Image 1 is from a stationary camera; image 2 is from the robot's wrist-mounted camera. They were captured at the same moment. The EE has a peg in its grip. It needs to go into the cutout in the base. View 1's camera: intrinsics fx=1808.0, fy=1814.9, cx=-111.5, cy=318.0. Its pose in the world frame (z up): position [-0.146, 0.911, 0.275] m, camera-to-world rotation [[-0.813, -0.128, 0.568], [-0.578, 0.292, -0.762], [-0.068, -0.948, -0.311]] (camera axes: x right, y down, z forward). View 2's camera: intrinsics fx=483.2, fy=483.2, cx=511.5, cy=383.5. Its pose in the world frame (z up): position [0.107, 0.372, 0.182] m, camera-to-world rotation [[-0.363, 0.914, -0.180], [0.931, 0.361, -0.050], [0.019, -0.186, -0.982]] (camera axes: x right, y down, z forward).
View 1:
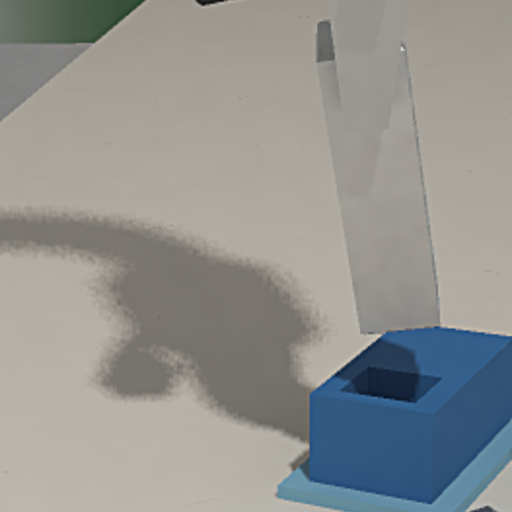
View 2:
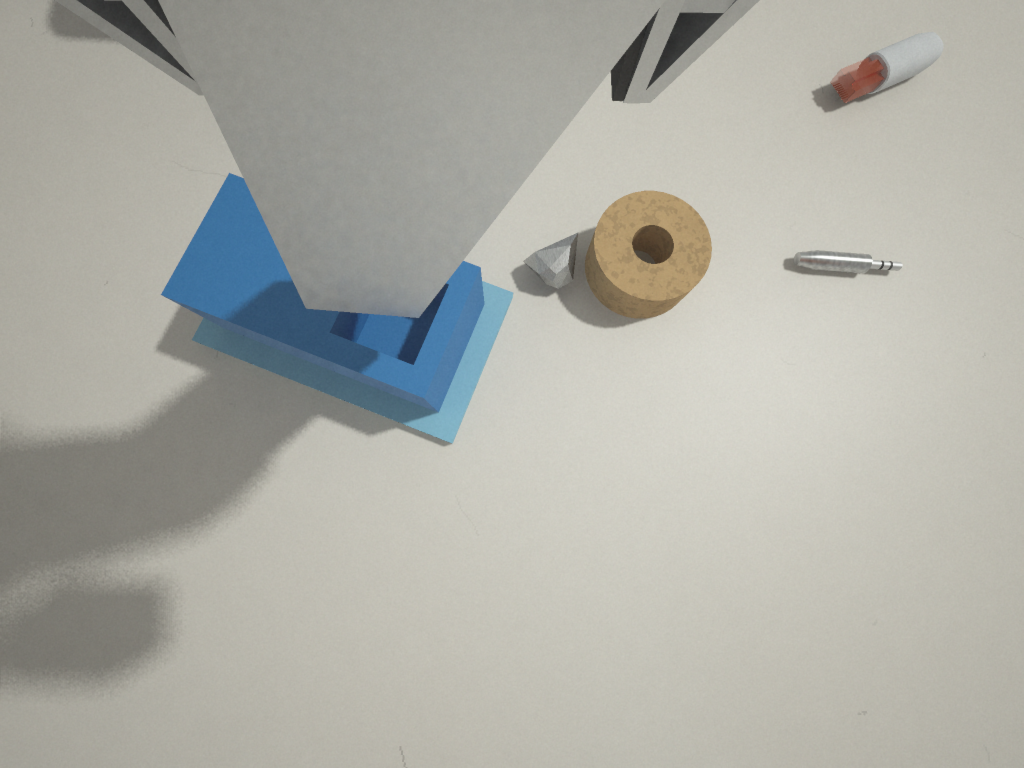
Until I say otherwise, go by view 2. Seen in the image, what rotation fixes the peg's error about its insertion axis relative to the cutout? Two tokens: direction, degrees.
clockwise 21
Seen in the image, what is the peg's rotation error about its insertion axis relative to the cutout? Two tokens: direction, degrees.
anticlockwise 21
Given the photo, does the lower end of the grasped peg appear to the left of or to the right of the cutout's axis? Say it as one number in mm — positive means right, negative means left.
0
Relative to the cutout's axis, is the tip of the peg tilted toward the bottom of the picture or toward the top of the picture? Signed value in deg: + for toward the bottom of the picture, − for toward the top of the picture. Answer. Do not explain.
-8
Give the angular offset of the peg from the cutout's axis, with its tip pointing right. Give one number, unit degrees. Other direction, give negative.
-17
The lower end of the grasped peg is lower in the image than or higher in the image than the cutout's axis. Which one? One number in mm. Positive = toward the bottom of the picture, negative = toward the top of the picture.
-2
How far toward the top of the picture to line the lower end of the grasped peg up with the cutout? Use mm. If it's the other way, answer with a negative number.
-2
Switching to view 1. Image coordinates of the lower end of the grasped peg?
(399, 310)
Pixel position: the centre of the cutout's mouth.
(391, 384)
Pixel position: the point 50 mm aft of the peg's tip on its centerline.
(382, 190)
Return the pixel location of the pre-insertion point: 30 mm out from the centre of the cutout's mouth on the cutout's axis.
(392, 304)
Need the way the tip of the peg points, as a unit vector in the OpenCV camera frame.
[0.27, 0.80, 0.53]
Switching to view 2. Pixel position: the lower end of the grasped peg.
(366, 261)
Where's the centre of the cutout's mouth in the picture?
(390, 308)
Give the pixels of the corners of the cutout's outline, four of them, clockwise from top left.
(367, 253), (449, 284), (413, 365), (329, 332)
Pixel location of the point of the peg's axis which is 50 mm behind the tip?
(375, 171)
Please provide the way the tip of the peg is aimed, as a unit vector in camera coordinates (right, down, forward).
[-0.31, 0.04, 0.95]
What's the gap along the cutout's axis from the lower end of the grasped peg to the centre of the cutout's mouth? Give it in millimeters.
28 mm
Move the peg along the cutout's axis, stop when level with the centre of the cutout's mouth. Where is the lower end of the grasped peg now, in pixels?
(391, 300)
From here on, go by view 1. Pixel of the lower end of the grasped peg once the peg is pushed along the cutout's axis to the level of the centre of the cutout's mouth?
(398, 384)
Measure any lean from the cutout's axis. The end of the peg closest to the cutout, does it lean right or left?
It leans right.
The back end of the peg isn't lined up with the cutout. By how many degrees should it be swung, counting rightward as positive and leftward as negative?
+8°
